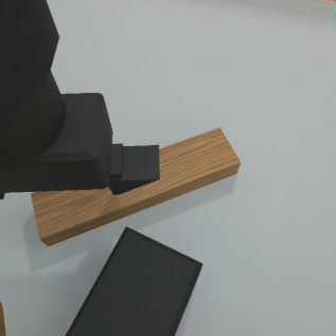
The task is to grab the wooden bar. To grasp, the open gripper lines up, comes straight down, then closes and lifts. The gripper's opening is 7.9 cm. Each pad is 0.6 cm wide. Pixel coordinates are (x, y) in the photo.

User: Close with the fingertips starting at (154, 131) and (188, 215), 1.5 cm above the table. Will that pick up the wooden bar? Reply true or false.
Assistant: true
